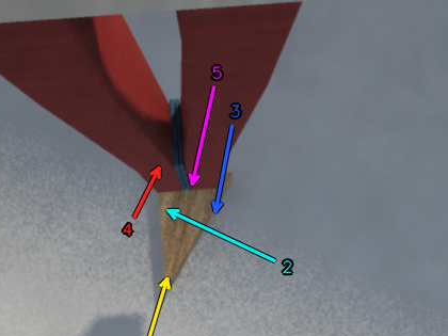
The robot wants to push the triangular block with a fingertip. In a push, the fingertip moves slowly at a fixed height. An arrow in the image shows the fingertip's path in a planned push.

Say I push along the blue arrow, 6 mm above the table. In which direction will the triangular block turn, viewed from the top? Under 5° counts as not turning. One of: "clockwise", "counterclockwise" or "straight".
clockwise
